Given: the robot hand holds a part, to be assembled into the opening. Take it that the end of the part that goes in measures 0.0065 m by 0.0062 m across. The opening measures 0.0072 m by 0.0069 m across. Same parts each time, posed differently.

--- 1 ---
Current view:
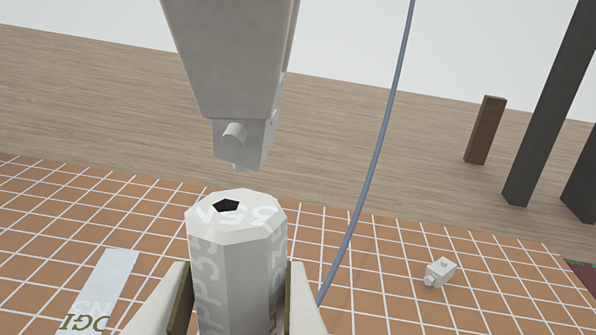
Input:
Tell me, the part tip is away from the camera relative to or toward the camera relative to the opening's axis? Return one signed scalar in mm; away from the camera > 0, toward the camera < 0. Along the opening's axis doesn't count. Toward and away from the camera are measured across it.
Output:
2.3

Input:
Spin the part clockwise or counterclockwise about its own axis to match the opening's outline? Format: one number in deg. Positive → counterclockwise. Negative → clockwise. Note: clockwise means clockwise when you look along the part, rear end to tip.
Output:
11

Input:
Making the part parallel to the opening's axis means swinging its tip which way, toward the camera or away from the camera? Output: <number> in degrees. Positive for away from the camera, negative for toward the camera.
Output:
-30

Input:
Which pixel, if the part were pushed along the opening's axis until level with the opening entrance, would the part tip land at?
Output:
(245, 199)

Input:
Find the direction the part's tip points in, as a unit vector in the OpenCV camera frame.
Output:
[-0.15, 0.58, 0.80]

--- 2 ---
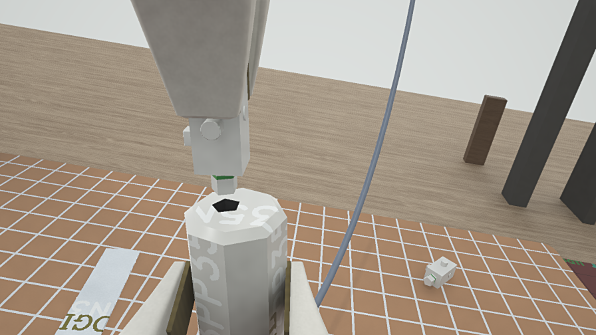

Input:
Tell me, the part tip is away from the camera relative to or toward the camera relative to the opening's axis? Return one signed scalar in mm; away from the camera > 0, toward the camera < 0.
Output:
0.0

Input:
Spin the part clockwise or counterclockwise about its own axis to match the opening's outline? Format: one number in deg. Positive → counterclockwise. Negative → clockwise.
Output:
0

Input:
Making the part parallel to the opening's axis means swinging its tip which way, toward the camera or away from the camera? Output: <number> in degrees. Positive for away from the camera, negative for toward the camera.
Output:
0

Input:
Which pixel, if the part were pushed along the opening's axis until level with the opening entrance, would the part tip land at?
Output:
(226, 205)

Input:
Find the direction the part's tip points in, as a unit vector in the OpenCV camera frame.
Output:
[-0.01, 0.91, 0.42]

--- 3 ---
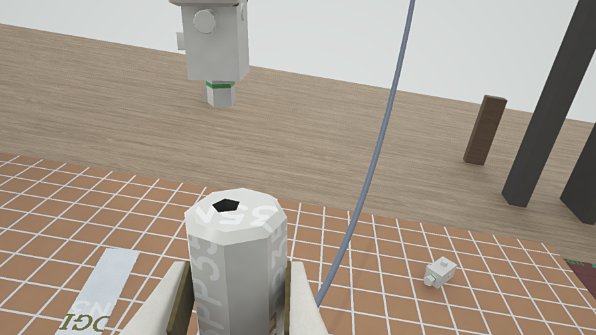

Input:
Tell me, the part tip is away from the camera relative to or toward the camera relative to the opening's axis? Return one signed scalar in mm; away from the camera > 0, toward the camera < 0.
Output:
1.7

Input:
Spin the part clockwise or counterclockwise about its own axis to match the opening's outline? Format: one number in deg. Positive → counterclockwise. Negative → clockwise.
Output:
1

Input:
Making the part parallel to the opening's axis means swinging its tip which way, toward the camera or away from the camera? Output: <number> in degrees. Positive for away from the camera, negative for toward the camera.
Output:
0

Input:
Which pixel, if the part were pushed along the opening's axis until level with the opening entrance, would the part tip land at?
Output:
(228, 202)

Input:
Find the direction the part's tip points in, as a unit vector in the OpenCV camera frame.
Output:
[-0.01, 0.91, 0.42]

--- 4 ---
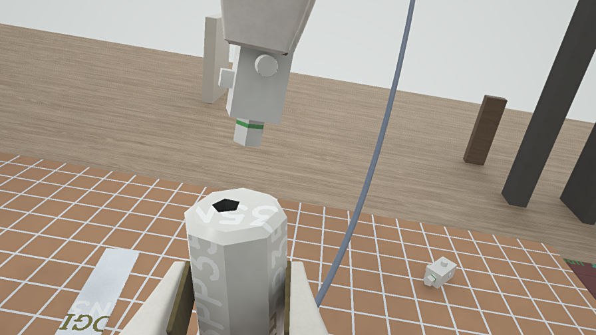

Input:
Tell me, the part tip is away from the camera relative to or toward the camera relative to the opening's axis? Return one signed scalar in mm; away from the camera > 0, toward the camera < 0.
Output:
-1.5

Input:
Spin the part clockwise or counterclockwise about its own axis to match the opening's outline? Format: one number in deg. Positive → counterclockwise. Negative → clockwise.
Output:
-16

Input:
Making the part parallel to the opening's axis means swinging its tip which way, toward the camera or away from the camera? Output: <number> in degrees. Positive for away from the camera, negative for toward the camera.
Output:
7

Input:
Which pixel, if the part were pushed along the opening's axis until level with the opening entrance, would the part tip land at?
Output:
(250, 206)

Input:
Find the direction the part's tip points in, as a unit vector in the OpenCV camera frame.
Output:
[-0.20, 0.94, 0.27]

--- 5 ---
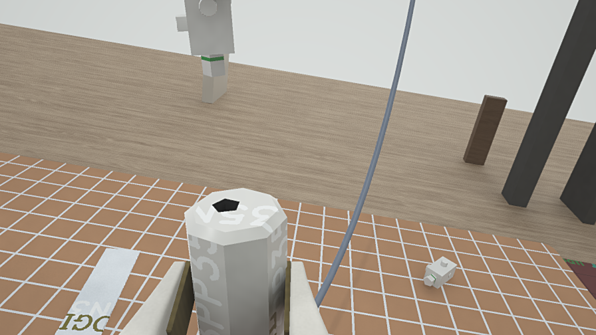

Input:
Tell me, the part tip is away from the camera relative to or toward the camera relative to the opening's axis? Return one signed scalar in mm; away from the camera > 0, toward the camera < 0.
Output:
26.3

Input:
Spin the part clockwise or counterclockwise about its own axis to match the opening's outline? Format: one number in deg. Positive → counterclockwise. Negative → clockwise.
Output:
-15

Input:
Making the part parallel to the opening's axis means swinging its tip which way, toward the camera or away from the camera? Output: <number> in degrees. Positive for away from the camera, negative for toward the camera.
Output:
-3

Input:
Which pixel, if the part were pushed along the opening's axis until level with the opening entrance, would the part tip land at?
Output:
(221, 164)

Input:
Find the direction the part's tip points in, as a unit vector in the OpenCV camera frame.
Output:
[0.01, 0.88, 0.47]

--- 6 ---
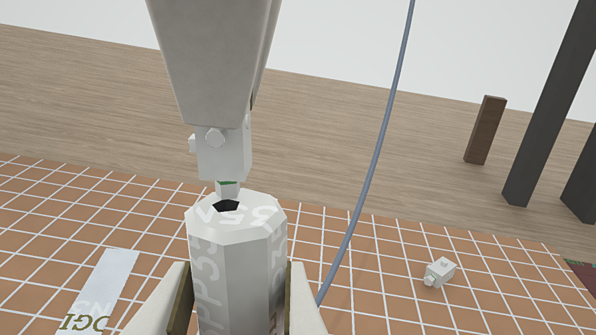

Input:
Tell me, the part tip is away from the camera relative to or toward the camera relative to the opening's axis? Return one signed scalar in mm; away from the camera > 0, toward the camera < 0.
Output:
3.7

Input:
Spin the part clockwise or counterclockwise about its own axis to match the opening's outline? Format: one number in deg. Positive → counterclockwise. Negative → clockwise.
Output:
0

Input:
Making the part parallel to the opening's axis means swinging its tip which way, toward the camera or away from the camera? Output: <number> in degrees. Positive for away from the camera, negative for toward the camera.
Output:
0

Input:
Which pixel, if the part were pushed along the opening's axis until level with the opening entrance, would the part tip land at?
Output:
(228, 198)

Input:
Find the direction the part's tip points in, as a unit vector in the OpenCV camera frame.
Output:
[-0.01, 0.91, 0.42]

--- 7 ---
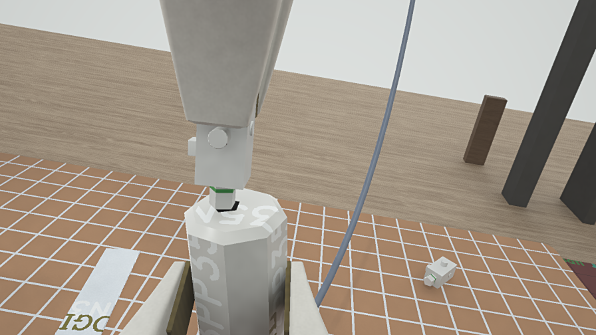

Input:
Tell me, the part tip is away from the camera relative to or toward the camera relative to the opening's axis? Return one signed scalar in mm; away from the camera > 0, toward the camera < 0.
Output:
-2.6

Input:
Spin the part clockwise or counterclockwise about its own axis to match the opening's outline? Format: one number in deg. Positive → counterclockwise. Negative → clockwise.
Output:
0

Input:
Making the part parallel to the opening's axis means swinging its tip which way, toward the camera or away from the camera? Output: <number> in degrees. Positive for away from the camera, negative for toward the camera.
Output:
7

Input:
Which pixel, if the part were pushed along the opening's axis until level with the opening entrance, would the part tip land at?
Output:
(222, 210)

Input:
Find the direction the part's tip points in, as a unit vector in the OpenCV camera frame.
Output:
[-0.11, 0.95, 0.28]

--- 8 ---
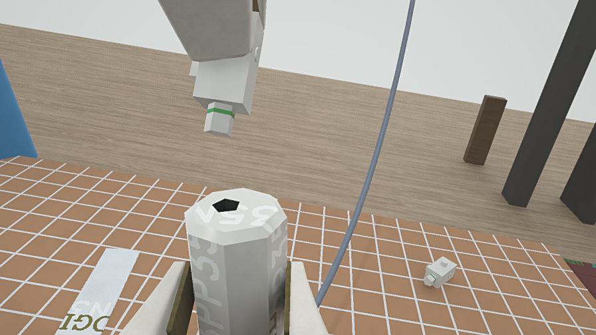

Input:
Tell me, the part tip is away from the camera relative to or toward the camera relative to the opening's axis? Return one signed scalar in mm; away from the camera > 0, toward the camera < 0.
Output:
-1.3

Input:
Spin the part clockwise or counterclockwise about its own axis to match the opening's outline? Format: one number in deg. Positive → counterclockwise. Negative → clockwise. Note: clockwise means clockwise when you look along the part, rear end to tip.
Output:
1

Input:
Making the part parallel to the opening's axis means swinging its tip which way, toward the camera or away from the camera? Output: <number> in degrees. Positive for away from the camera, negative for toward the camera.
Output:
30

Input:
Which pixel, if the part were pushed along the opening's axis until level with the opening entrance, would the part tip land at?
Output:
(223, 208)

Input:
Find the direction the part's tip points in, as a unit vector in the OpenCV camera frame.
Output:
[-0.15, 0.98, -0.12]
